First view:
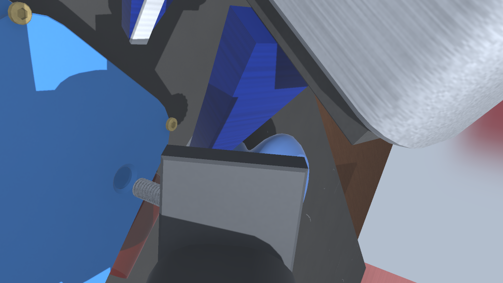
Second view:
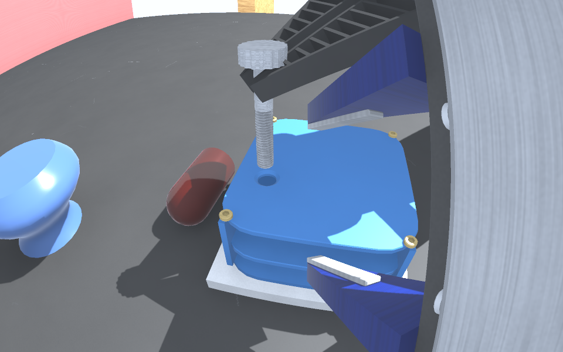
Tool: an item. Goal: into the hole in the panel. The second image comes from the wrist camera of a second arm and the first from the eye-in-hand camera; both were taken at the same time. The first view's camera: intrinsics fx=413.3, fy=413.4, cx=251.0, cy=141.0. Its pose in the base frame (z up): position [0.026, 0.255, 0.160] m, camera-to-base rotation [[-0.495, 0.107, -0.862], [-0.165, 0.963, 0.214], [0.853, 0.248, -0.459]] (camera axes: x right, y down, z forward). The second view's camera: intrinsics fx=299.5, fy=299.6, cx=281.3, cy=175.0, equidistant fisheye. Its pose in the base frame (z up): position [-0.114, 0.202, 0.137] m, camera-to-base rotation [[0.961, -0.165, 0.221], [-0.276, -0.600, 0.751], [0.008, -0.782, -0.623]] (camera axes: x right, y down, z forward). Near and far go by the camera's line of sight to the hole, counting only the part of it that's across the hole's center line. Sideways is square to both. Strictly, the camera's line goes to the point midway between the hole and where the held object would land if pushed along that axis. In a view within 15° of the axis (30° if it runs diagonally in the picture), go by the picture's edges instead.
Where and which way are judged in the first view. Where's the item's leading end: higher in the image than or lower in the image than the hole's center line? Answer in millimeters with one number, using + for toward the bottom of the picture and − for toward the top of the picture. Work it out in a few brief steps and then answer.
Tip at (139, 187), hole at (125, 178)
Gap along the axis ≈ 7.4 mm
Pushed straight in, it lands at (125, 181)
Its miss has a component of 2.4 px toward the bottom of the picture
Scale that way ≈ 2.56 px/mm
Offset = 2.4 / 2.56 = 0.9 mm
Answer: 0.9
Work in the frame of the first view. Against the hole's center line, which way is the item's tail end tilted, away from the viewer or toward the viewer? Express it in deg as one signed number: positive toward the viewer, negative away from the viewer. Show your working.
If it were straight, the item would be seen about 51° from end-on
It's seen about 51° from end-on
Its tail end leans 51 - 51 = 0°
Answer: 0
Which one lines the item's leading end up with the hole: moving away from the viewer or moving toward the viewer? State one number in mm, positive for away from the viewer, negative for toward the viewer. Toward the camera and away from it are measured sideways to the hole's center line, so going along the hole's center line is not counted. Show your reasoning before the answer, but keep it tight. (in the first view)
The first view: tip at (139, 187), hole at (125, 178)
The second view: tip at (265, 164), hole at (267, 177)
Let g be the gap along the axis, d the offset away from the first view's camera, and s the offset downward in the first view
s ≈ 0.9 mm
In the first view it looks 6.1 mm out along the axis: 0.75 g + 0.66 d = 6.1
In the second view it looks -0.6 mm across the axis (right is positive): -0.97 d + 0.24 s = -0.6
Solving: g = 7.4 mm, d = 0.8 mm
Answer: -0.8
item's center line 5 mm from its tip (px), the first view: (148, 190)
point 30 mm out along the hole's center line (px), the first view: (183, 202)
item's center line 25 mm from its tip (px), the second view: (264, 117)
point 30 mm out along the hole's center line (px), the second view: (265, 123)
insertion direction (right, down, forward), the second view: [-0.01, 0.78, 0.62]
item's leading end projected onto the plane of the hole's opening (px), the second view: (265, 176)
